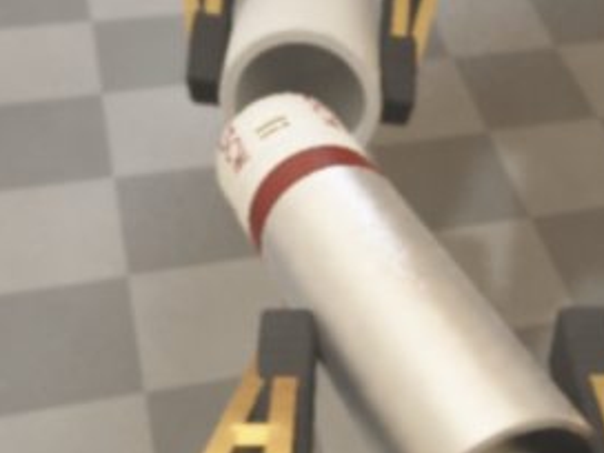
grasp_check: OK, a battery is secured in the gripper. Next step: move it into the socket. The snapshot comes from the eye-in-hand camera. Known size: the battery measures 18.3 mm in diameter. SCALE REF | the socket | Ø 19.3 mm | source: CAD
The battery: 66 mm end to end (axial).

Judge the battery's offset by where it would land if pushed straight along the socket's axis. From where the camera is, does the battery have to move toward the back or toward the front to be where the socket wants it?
front
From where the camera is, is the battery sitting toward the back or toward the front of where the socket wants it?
back
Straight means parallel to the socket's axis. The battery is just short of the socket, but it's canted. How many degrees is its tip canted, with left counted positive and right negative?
+21°
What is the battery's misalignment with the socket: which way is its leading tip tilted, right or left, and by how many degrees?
Left, 21 degrees
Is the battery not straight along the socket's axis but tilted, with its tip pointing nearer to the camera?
No
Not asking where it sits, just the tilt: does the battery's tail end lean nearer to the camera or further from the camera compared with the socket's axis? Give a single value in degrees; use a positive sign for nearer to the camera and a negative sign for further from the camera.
5
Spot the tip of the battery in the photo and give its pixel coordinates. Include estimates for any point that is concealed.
[281, 157]
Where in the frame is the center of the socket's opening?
[300, 106]
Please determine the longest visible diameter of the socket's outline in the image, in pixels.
133 px
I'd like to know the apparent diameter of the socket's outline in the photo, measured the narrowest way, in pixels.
121 px
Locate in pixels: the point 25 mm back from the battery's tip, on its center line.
[347, 254]
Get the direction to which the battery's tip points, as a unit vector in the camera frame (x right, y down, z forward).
[-0.39, -0.63, 0.67]
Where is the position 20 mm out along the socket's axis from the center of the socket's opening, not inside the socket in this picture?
[294, 180]
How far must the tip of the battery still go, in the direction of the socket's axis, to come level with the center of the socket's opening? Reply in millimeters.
11.9 mm
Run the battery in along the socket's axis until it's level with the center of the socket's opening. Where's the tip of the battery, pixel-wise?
[285, 115]
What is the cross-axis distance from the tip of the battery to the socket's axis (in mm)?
2.7 mm
